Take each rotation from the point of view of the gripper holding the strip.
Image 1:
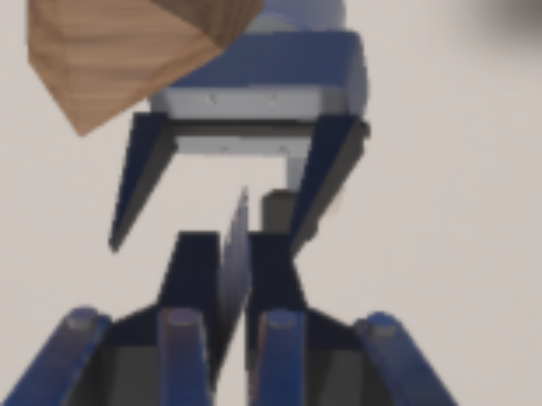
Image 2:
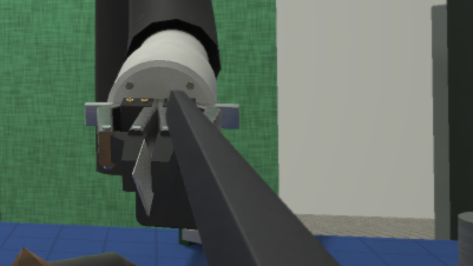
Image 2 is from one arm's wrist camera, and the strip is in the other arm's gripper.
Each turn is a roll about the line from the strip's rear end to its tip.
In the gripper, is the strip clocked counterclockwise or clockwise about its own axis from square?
Clockwise
